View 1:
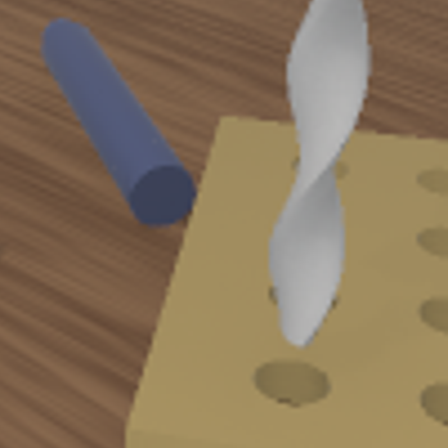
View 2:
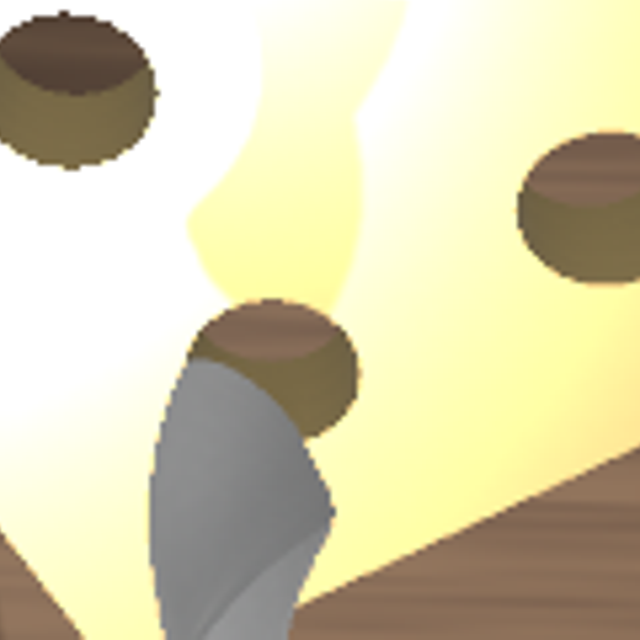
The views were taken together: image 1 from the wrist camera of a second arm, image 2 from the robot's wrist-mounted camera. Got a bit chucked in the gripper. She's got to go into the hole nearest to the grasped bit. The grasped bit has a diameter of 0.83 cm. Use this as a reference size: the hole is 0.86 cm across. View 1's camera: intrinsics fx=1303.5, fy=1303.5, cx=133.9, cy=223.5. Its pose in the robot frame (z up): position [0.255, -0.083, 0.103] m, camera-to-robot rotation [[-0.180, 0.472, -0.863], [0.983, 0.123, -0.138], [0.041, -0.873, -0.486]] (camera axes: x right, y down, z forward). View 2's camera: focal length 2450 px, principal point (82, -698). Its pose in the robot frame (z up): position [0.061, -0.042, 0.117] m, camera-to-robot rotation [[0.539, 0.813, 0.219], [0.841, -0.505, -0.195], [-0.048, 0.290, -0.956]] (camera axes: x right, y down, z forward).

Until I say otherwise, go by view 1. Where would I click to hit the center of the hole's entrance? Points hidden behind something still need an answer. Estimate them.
(291, 381)

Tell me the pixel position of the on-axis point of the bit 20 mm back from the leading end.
(316, 161)

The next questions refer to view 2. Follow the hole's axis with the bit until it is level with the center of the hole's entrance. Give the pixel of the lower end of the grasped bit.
(242, 338)

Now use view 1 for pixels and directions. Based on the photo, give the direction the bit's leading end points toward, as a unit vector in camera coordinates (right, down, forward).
[-0.05, 0.91, 0.42]

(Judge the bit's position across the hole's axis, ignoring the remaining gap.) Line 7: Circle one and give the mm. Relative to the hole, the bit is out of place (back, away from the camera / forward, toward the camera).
Back, away from the camera, 2.4 mm

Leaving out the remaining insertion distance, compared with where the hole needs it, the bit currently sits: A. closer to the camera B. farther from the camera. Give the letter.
B

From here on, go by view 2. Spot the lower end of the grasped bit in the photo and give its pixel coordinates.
(244, 423)

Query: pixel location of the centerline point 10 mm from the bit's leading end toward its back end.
(238, 582)

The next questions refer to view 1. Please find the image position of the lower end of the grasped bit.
(297, 328)

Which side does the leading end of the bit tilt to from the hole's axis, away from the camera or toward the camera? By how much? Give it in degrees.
4° toward

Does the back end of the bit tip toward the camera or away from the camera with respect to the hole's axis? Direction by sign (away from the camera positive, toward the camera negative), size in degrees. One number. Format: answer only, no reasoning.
4

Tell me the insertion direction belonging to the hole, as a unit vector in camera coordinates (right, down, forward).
[-0.04, 0.87, 0.49]

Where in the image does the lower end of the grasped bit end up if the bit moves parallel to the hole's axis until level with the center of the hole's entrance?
(292, 369)

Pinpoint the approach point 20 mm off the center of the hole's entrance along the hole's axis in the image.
(311, 225)

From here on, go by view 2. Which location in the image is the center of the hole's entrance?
(272, 373)

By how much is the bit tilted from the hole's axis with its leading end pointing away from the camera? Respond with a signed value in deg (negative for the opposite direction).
4

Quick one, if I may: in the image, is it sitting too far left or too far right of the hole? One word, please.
left

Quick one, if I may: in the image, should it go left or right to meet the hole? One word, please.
right
